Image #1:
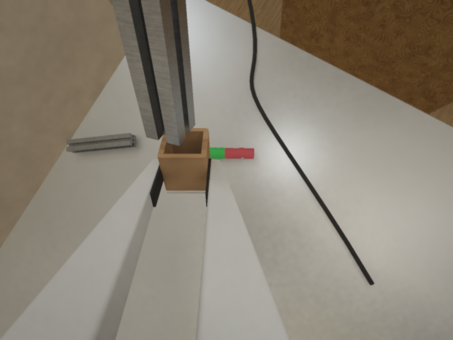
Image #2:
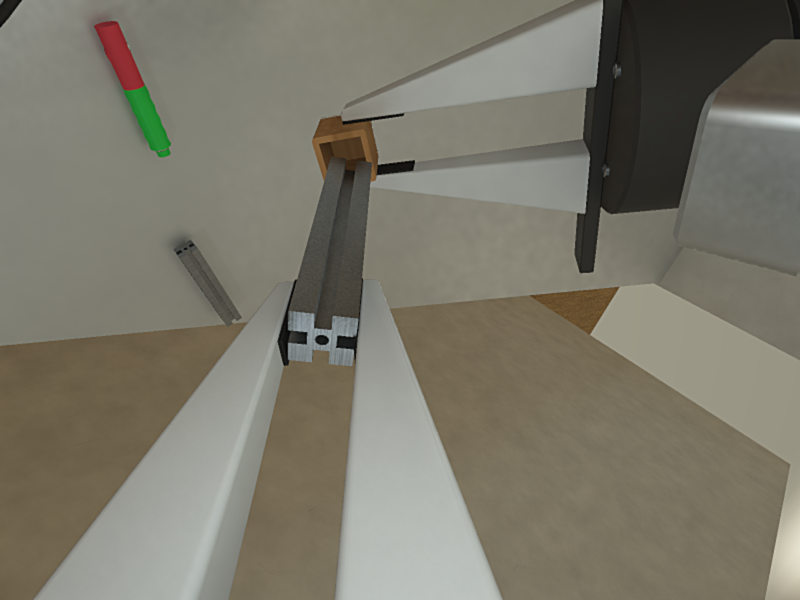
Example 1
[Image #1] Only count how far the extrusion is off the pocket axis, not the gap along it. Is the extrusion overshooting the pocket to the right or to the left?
left
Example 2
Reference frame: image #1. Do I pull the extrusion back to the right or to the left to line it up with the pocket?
right
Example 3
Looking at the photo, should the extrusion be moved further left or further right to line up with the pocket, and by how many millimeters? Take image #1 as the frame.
Further right, 4.6 mm
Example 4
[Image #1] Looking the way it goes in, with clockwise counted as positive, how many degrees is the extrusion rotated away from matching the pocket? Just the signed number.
+19
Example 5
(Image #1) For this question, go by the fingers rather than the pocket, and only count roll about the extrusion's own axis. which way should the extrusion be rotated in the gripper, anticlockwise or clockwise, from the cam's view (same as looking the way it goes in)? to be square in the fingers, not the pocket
anticlockwise
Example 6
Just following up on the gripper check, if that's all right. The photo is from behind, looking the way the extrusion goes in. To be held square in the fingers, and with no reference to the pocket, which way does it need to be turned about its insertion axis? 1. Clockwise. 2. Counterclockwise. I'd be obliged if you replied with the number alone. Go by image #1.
2
